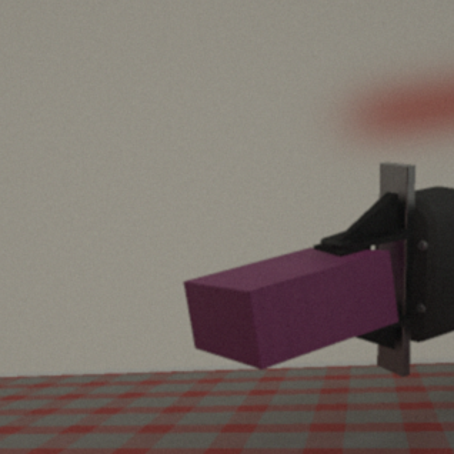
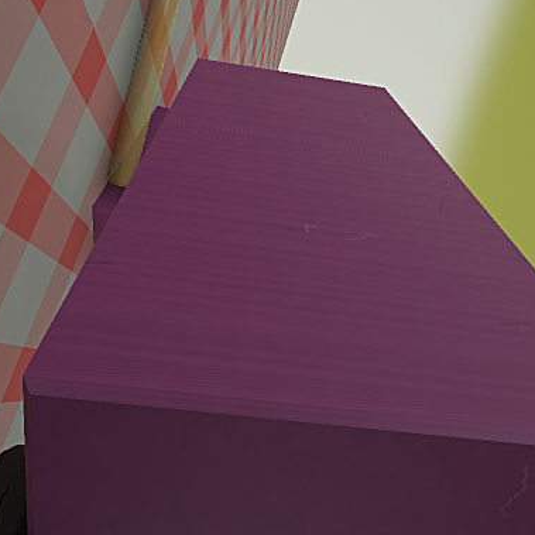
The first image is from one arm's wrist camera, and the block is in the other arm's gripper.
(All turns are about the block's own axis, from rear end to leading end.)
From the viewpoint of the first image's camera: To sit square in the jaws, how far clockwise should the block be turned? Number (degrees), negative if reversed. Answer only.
9
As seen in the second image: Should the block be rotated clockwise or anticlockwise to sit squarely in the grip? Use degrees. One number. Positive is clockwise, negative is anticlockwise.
-9
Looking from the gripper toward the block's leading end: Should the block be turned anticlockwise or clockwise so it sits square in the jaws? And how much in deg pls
9 degrees anticlockwise
